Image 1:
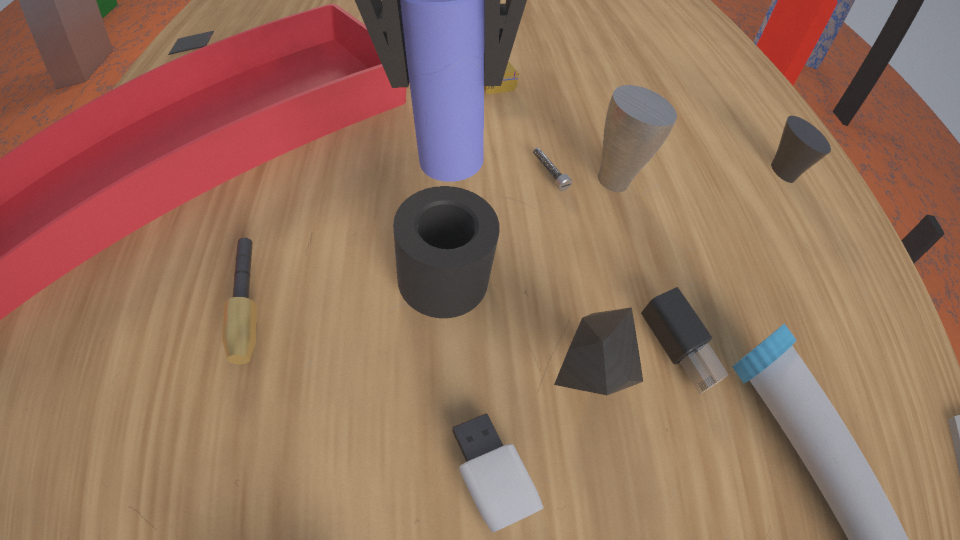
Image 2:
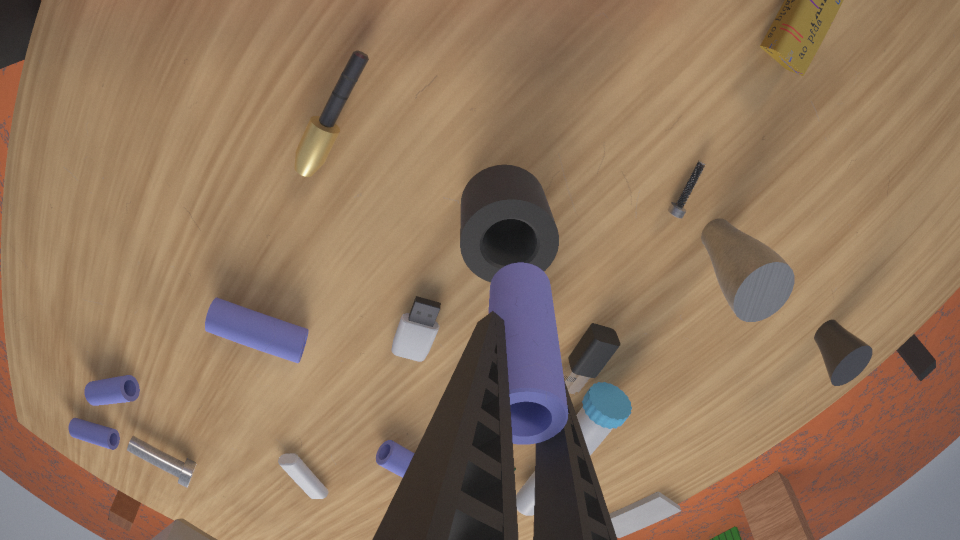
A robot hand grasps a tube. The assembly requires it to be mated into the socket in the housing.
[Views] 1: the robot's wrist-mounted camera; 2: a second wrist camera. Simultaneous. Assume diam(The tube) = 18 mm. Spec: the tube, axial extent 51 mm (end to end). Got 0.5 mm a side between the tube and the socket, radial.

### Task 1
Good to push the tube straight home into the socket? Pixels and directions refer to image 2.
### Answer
No. Swing the tube's tail end 4° right and 5° away from the camera, pivoting on its leading end. Move the tube 0.9 mm left and 0.7 mm away from the camera. Then push it straight in.
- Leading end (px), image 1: [451, 159]
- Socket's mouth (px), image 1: [446, 223]
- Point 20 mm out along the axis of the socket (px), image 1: [450, 179]
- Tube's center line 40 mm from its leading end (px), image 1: [444, 30]
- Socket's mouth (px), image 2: [510, 244]
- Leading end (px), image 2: [520, 289]
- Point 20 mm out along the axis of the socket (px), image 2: [515, 278]
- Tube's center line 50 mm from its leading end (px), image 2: [525, 417]
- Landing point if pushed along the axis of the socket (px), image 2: [512, 242]
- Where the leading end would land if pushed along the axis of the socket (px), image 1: [446, 221]
